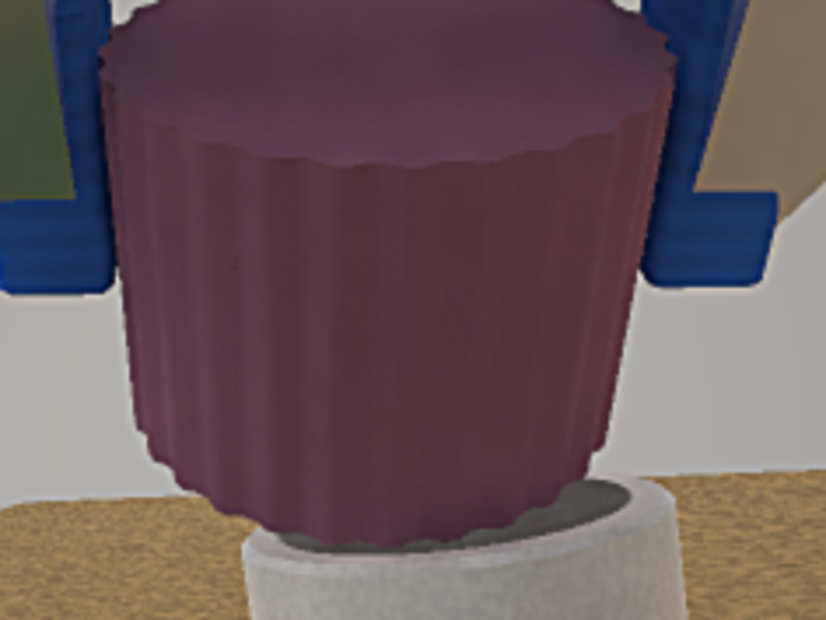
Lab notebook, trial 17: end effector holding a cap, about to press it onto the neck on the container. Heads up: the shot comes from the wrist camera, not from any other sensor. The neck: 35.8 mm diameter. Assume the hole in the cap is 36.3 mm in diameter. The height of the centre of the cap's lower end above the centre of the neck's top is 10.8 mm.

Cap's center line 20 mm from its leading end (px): x=376, y=174
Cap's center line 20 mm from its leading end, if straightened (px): x=336, y=155
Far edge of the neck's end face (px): x=441, y=478
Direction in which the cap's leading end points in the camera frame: [0.02, 0.79, 0.61]
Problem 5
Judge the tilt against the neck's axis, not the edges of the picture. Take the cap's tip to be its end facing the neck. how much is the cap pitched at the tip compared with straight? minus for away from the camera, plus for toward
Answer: -30.4°
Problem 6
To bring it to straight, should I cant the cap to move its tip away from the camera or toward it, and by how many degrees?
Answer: Tip toward the camera, 30.4°
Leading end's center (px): x=368, y=388
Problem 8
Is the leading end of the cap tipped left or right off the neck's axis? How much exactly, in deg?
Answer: Left, 8.9°
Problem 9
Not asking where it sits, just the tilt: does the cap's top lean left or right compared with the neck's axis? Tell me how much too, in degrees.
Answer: Right, 8.9°
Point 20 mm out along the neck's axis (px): x=420, y=272
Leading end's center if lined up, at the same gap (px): x=434, y=383
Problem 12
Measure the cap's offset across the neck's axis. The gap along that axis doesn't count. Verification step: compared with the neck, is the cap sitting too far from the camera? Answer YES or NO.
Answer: YES
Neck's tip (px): x=450, y=511
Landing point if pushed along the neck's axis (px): x=384, y=510
